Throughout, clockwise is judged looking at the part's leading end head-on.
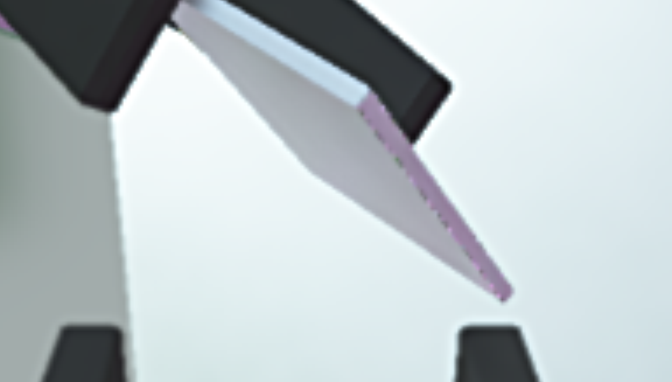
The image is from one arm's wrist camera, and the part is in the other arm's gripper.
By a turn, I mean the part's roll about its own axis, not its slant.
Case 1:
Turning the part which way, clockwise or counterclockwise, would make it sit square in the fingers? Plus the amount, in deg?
Counterclockwise, 19 degrees
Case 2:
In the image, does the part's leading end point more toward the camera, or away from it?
Toward
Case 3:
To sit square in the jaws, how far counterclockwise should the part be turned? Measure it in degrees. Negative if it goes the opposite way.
19
